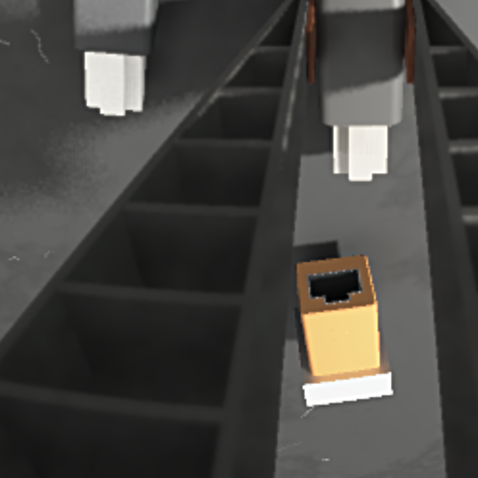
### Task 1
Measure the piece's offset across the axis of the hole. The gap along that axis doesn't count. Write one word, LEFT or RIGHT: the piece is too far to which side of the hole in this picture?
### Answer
RIGHT
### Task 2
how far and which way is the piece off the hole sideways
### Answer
8.3 mm right
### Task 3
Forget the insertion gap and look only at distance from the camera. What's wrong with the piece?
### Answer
Too far from the camera.
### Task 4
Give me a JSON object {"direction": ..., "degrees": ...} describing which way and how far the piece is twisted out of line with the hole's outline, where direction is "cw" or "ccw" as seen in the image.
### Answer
{"direction": "cw", "degrees": 9}
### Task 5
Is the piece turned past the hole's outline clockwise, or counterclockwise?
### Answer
clockwise
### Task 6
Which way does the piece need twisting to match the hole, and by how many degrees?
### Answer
Counterclockwise, 9°
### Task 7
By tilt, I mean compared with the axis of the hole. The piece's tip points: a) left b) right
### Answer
a
